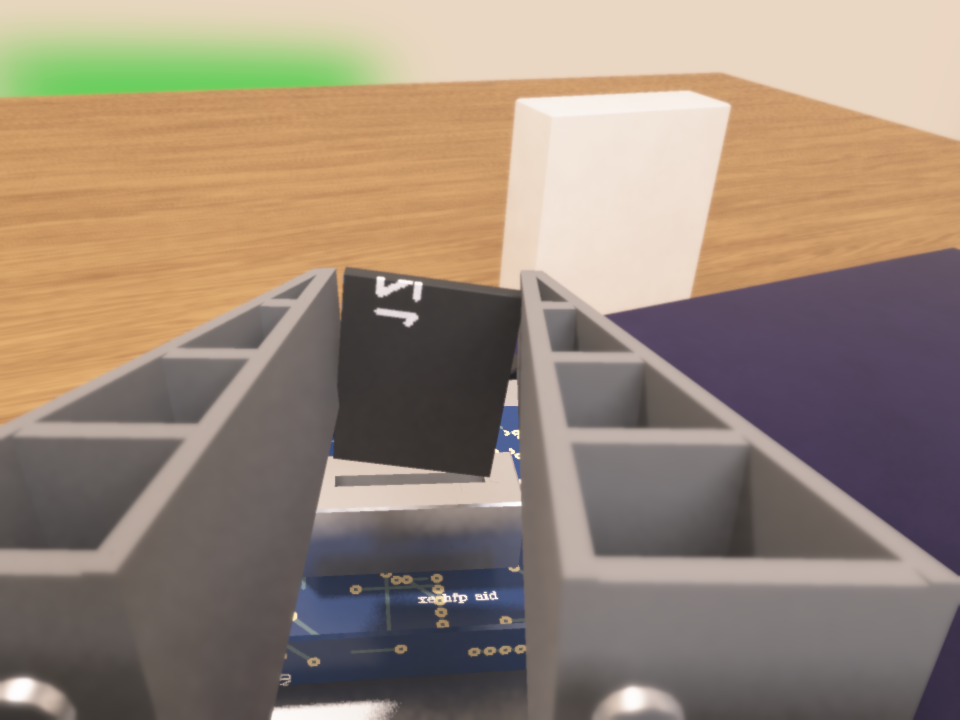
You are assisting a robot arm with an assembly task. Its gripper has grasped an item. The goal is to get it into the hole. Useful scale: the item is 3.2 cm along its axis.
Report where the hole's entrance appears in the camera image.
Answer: (410,479)
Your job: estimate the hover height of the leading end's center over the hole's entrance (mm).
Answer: 8.5 mm
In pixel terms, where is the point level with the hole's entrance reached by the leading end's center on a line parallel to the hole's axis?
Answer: (410,507)
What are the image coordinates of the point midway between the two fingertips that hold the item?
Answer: (429,325)
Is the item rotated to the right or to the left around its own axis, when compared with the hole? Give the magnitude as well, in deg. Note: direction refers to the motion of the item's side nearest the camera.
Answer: Left, 9 degrees
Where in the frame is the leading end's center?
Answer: (412,464)
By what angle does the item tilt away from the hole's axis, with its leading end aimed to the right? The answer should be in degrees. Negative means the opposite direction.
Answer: -4
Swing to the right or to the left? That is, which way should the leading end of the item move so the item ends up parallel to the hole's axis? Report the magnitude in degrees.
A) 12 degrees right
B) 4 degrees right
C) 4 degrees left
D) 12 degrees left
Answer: B
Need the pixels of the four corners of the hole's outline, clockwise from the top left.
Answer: (334,475), (483,471), (485,482), (334,486)
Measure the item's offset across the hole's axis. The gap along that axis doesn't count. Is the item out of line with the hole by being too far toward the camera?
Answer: Yes
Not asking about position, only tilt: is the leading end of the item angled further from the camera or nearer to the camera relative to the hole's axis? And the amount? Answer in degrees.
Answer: Further, 4 degrees
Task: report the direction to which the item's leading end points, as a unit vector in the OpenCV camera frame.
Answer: [-0.14, 0.82, 0.55]
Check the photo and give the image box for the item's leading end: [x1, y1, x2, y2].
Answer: [332, 450, 490, 478]
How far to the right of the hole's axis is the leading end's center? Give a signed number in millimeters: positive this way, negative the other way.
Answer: 0.2
